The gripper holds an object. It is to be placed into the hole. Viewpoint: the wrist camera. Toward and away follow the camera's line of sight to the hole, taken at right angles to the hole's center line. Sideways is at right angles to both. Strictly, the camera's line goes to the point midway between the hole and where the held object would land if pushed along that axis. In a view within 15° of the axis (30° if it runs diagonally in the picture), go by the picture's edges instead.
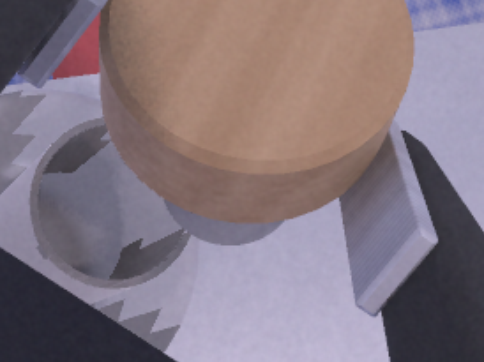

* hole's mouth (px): (116, 200)
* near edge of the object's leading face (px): (172, 217)
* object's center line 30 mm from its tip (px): (252, 66)
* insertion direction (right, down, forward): [-0.47, 0.38, 0.80]
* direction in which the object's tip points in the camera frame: [-0.18, 0.59, 0.79]
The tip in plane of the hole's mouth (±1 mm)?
no
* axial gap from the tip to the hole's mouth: 34.8 mm
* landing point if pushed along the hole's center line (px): (149, 222)
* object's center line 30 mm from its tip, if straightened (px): (330, 124)
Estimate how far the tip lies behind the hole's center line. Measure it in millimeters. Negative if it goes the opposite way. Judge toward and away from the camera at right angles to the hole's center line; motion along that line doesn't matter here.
3.0
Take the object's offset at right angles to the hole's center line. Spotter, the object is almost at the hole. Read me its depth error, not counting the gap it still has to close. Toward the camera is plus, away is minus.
-3.0 mm
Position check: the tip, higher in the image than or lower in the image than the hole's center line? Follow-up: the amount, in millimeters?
lower, 5.8 mm
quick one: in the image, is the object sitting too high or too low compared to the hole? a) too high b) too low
b
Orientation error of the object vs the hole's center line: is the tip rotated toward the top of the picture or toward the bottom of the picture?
down
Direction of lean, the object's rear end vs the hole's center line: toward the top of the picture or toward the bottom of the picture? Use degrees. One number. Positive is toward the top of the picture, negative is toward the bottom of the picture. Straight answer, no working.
19.4
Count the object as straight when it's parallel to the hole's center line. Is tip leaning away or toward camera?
away
